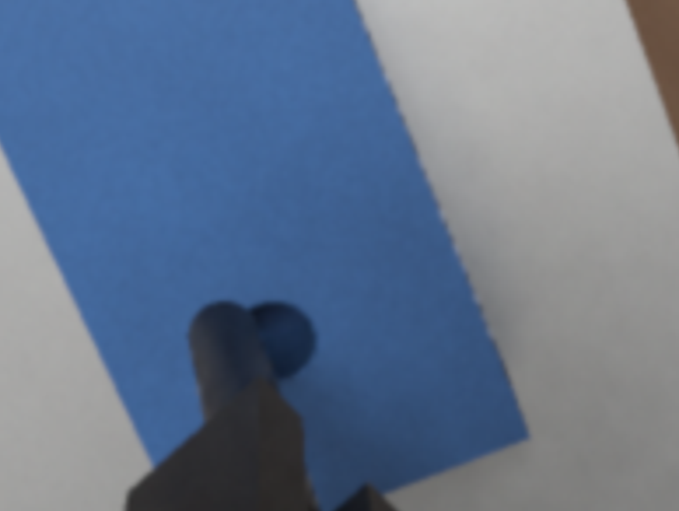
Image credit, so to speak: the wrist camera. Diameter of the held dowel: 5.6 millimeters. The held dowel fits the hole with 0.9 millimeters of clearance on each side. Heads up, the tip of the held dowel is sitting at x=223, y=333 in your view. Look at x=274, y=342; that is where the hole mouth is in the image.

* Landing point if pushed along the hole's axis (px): x=227, y=271
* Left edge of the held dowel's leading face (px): x=194, y=333
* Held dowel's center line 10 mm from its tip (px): x=232, y=369
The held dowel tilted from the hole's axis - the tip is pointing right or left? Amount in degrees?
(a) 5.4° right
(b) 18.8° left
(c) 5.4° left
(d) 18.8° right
c
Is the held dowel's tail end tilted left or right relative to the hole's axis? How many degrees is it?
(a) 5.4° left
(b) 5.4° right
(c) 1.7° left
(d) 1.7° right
b
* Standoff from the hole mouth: 16.1 mm
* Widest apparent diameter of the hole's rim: 82 px
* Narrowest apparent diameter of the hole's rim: 77 px
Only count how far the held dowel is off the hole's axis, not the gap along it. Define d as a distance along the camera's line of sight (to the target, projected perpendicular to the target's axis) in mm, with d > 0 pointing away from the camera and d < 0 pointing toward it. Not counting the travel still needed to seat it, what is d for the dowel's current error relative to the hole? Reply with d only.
-6.6
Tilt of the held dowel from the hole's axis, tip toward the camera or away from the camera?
Away
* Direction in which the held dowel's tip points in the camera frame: [-0.12, -0.21, 0.97]
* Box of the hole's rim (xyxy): [232, 303, 315, 381]
